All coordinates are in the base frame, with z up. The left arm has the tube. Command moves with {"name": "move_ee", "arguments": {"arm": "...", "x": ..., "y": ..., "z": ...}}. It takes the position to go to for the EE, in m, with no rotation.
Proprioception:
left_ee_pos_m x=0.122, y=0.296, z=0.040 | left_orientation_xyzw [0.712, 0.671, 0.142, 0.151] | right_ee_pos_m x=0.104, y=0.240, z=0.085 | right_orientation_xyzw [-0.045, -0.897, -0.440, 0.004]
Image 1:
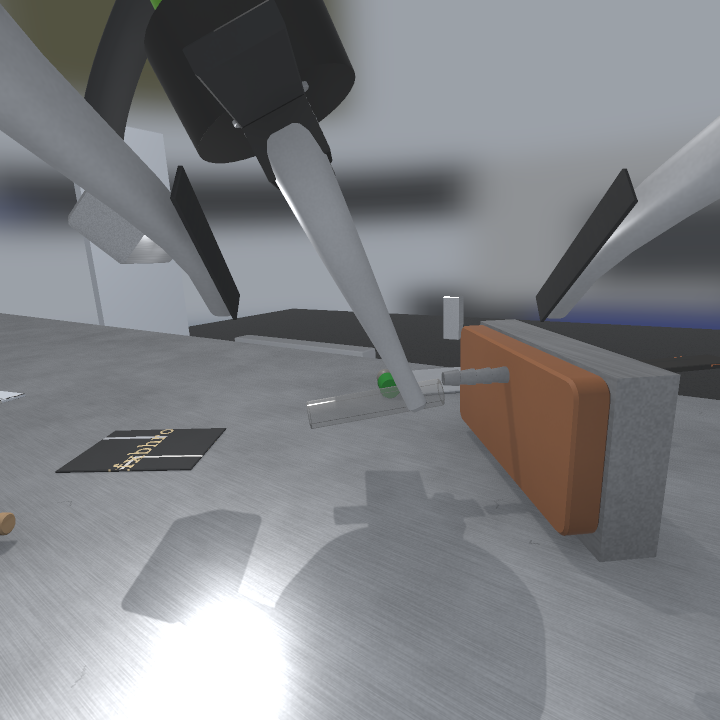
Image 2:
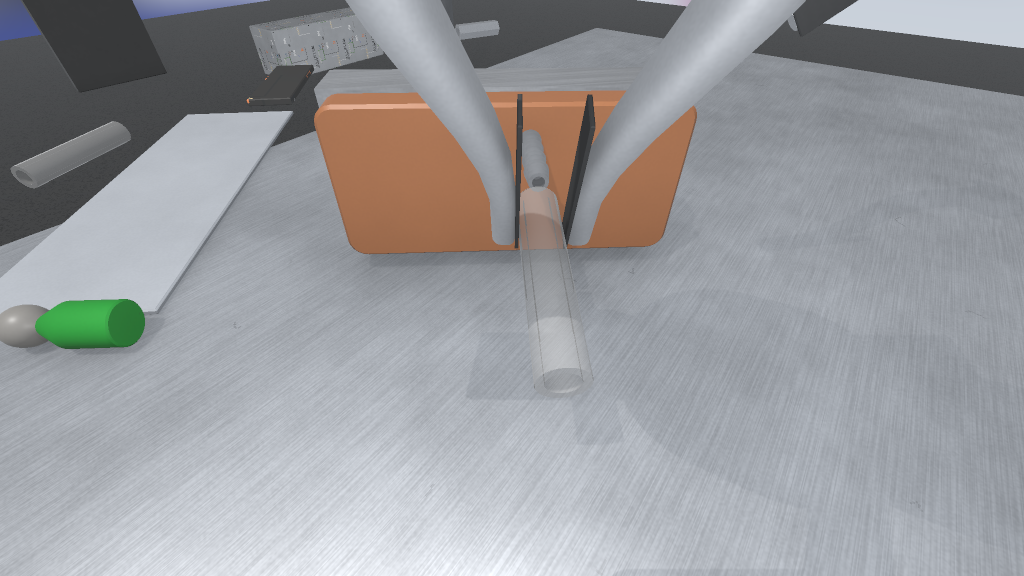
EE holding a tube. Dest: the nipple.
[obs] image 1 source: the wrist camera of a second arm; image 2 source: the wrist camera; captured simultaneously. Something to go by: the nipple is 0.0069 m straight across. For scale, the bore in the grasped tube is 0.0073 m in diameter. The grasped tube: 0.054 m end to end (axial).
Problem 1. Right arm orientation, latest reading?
[-0.045, -0.897, -0.440, 0.004]
